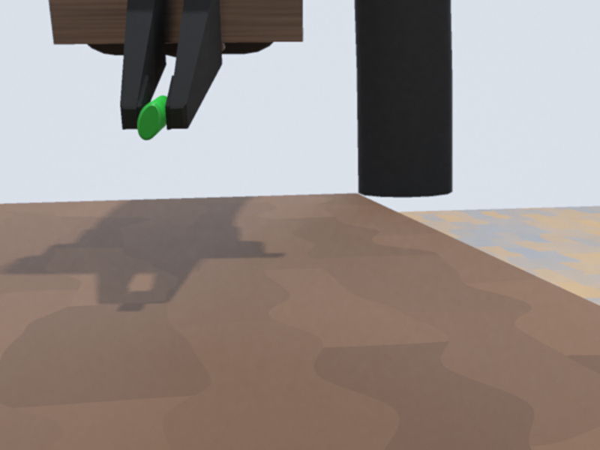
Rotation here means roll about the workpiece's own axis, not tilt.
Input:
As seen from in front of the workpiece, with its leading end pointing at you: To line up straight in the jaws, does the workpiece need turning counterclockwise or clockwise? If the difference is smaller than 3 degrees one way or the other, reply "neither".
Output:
Counterclockwise
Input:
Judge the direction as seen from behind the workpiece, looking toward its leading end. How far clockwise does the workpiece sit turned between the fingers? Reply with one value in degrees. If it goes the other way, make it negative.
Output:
-16
